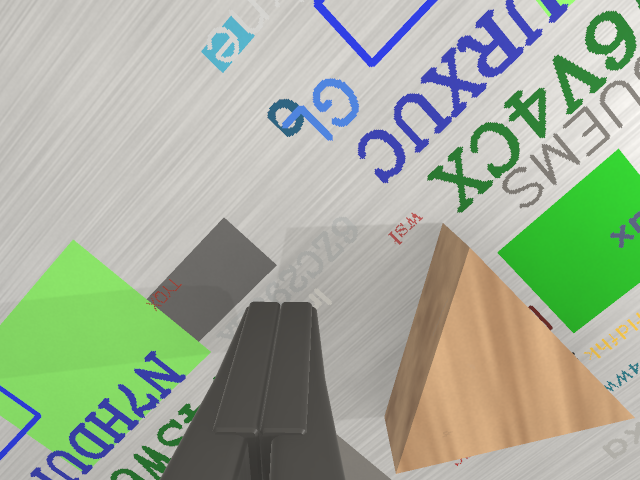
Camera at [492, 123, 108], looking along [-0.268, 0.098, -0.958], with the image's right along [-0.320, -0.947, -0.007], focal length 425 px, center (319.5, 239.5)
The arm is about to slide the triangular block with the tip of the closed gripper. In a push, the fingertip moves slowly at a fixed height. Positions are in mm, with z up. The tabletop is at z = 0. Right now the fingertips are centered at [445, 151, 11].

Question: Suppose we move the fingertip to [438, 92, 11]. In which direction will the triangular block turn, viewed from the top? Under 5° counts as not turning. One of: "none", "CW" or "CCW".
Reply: CW
